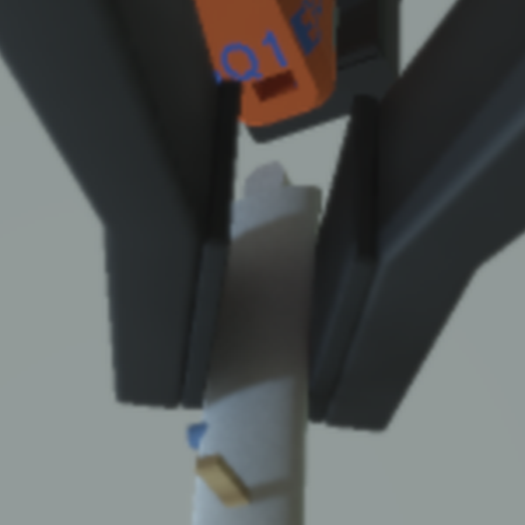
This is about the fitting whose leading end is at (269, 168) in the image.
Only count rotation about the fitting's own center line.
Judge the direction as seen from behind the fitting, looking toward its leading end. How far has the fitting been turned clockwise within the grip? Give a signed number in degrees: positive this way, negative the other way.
-31

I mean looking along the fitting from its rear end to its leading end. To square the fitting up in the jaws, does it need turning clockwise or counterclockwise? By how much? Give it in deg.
clockwise, 31°

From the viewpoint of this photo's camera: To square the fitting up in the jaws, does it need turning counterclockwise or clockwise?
clockwise

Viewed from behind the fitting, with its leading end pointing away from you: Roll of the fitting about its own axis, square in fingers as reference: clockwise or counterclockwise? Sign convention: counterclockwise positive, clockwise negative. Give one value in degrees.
31
